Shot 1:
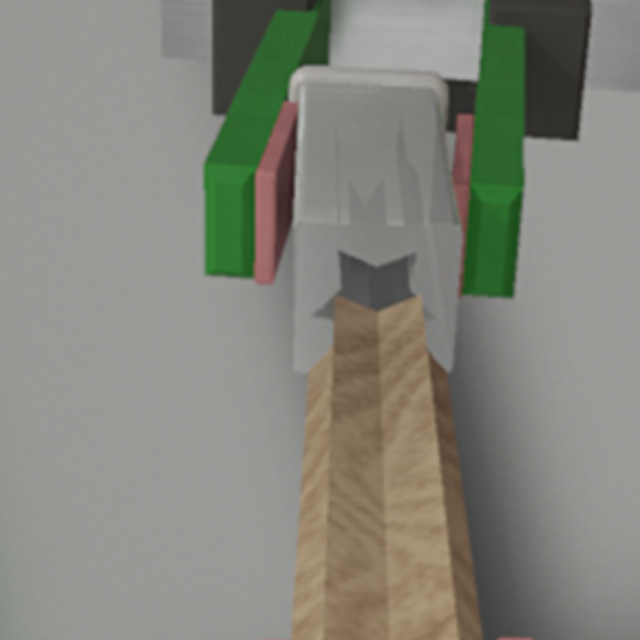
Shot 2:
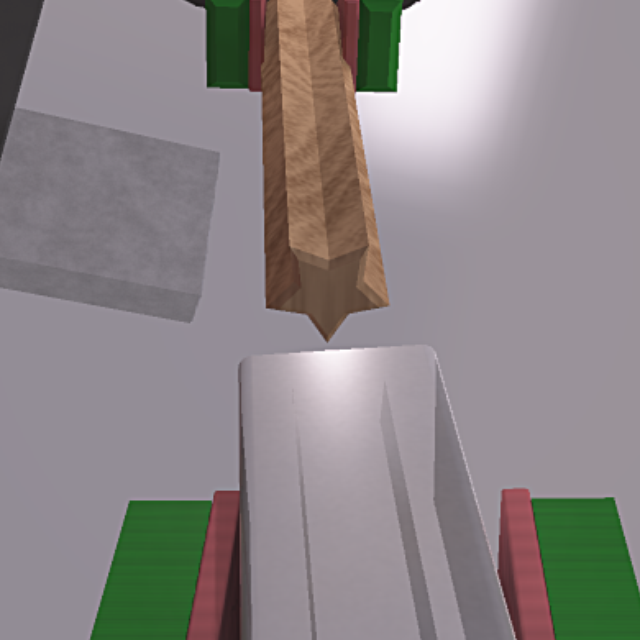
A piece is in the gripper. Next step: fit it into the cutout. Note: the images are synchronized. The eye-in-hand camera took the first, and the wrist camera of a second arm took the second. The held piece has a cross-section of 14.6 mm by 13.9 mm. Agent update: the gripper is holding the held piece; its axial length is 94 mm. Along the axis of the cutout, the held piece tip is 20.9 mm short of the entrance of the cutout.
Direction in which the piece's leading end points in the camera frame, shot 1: [-0.04, -0.36, 0.93]
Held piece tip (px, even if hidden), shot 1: [377, 346]
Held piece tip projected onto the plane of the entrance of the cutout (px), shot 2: [343, 395]
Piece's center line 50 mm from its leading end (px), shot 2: [310, 104]
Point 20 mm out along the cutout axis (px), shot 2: [326, 334]
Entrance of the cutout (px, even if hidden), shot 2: [339, 434]

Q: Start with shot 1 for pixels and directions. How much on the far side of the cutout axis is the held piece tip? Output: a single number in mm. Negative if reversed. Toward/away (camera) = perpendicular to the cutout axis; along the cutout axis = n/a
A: -5

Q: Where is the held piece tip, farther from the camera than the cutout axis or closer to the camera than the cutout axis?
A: Closer

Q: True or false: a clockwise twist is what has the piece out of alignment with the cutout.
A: False

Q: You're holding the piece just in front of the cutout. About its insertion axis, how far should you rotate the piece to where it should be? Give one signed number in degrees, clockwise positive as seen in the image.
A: +2°
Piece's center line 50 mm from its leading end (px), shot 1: [386, 592]

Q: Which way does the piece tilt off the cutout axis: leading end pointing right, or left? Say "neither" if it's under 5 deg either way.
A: neither
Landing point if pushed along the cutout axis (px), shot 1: [373, 262]
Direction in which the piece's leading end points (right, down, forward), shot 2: [0.09, 0.55, -0.83]
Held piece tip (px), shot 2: [328, 294]

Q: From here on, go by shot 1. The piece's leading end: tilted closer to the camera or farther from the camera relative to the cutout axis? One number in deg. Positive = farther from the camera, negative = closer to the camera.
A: 6

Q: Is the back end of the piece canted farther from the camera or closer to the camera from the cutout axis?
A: Closer
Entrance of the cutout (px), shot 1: [375, 299]

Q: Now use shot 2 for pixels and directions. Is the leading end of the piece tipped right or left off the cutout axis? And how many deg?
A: Left, 2 deg

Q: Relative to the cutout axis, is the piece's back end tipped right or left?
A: Right
